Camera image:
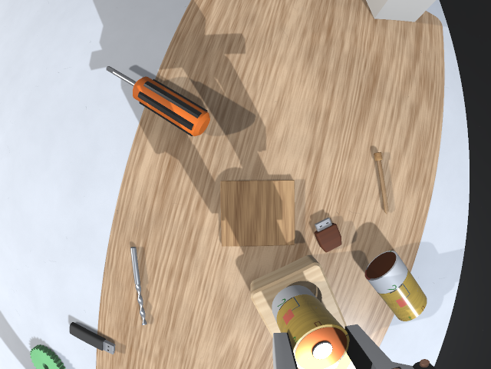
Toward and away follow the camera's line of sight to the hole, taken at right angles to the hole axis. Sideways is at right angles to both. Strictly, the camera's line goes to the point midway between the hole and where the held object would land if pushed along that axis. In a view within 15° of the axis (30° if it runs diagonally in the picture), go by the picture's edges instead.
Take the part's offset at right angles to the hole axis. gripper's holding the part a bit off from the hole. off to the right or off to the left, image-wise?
to the left
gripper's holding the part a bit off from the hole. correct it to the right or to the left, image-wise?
to the right
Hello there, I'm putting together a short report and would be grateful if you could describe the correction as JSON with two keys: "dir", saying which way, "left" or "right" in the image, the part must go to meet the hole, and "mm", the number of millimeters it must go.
{"dir": "right", "mm": 6}
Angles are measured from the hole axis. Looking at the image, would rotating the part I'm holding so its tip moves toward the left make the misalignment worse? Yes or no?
Yes
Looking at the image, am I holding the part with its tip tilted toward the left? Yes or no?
Yes
